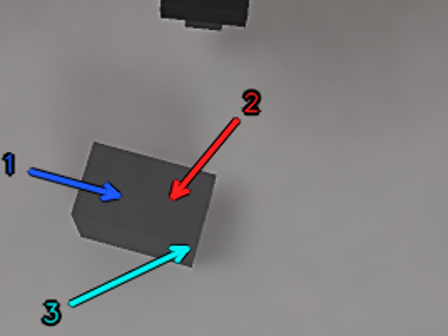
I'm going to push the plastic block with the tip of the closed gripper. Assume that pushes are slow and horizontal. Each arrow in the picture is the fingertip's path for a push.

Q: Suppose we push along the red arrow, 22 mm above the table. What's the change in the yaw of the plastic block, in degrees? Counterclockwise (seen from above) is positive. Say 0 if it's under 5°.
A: -39
